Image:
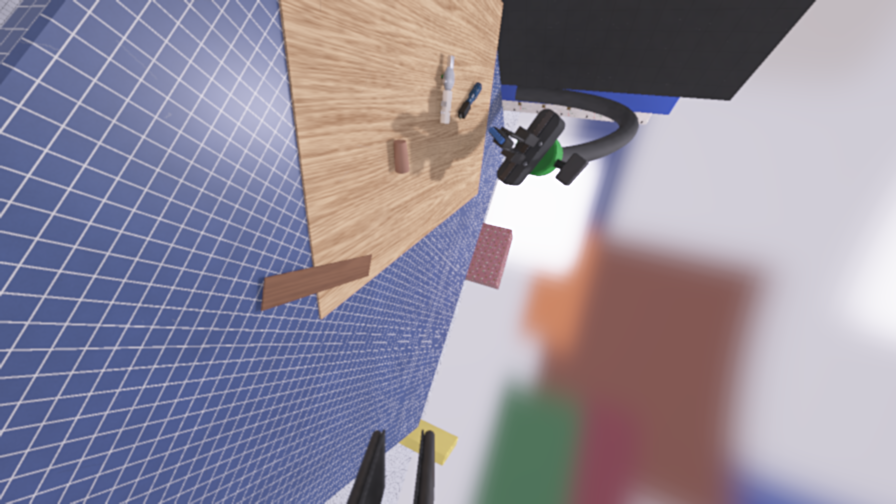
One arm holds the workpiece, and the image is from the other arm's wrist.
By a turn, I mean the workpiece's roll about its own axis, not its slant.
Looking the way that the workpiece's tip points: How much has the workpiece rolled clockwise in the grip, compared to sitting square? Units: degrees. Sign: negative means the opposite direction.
-8

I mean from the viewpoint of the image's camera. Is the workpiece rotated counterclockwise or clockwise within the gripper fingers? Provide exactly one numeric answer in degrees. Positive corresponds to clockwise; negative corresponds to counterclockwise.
+8

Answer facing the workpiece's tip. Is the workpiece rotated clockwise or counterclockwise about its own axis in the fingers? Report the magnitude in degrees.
Clockwise, 8 deg
